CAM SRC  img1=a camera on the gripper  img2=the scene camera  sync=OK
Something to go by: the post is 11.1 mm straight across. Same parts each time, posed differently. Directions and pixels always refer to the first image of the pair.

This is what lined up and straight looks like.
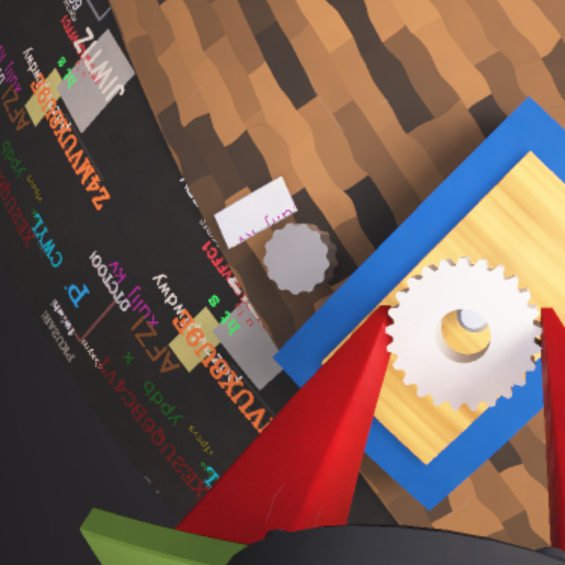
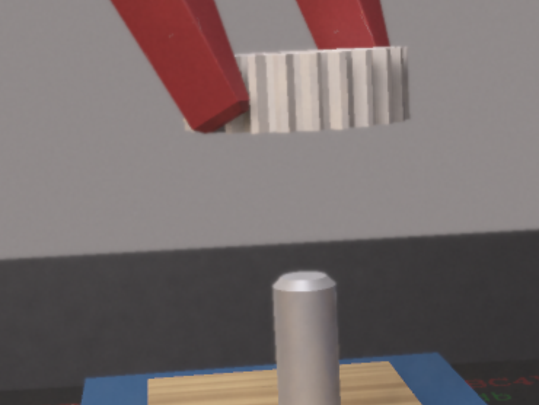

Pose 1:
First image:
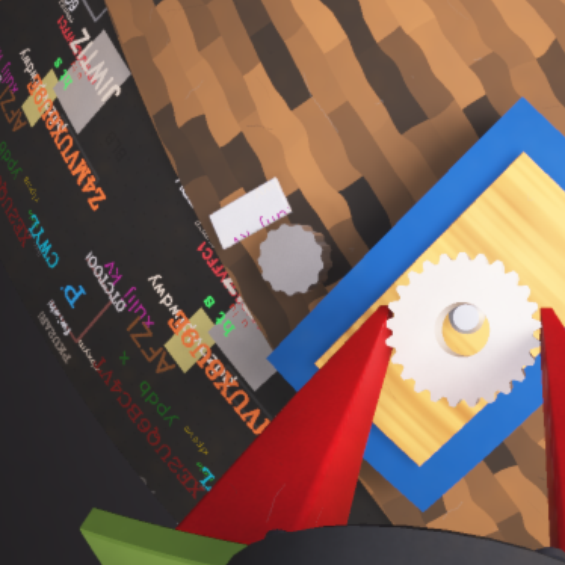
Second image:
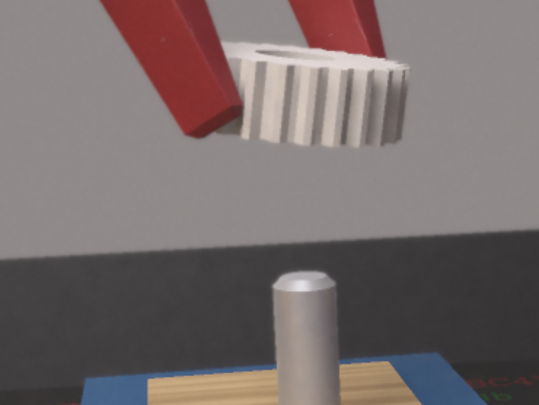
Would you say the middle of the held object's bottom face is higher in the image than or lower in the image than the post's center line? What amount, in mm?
Higher, 0.2 mm
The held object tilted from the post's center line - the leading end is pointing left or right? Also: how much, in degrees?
Right, 2 degrees

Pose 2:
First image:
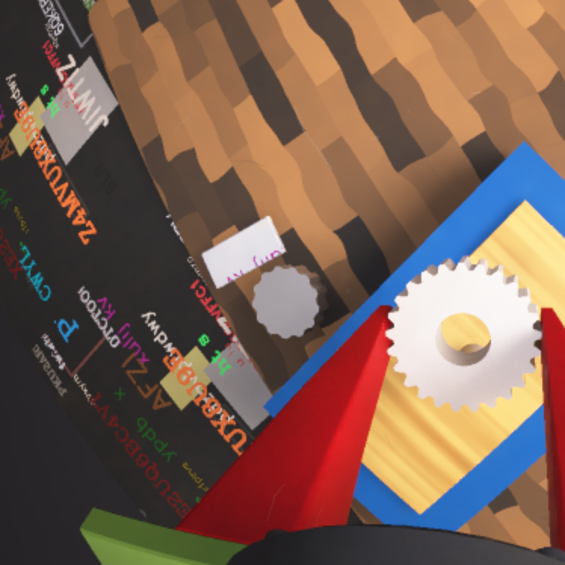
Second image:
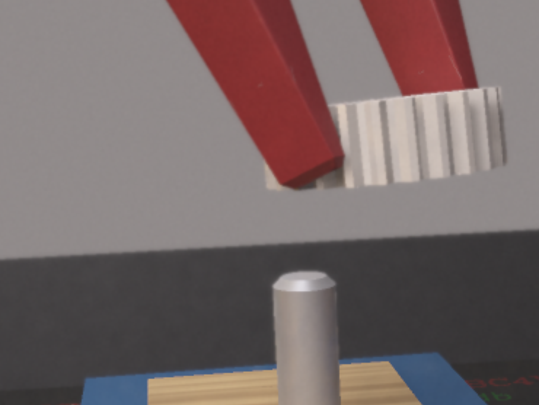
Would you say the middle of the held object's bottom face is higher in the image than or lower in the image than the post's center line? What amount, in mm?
Higher, 19.5 mm
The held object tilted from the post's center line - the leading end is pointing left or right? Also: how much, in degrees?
0 degrees

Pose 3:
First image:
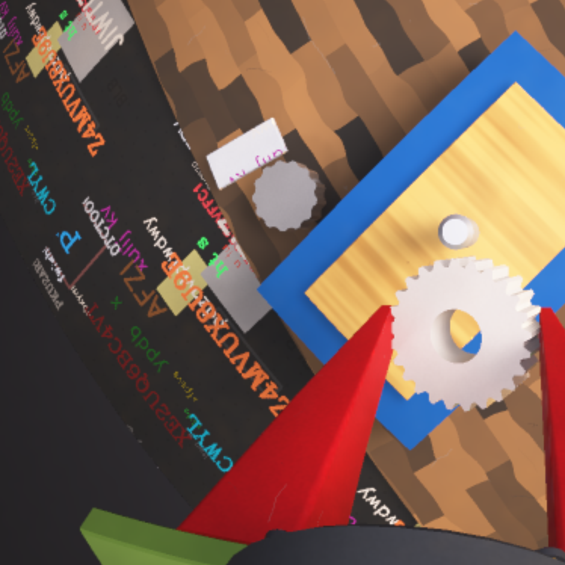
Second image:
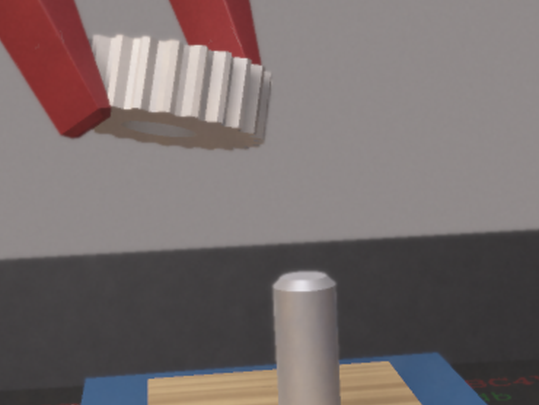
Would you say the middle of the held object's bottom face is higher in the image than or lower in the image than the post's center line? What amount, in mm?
Lower, 26.0 mm
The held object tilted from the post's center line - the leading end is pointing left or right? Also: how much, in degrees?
Right, 17 degrees

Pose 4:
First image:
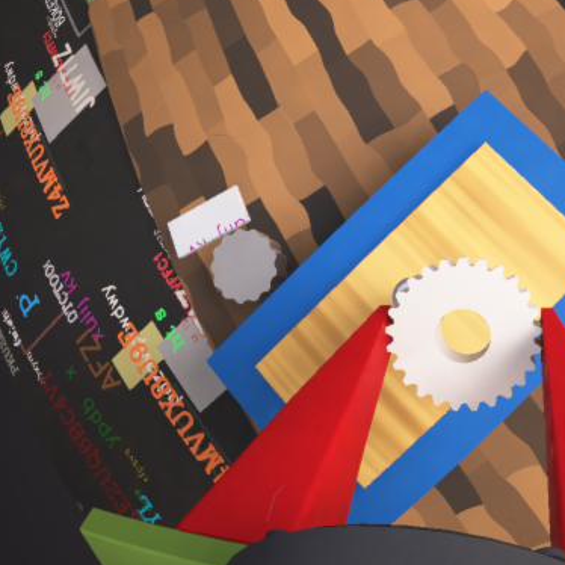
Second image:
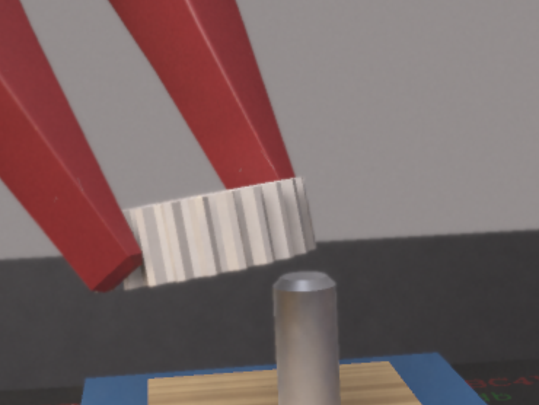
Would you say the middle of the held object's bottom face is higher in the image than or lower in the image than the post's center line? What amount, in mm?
Lower, 8.7 mm
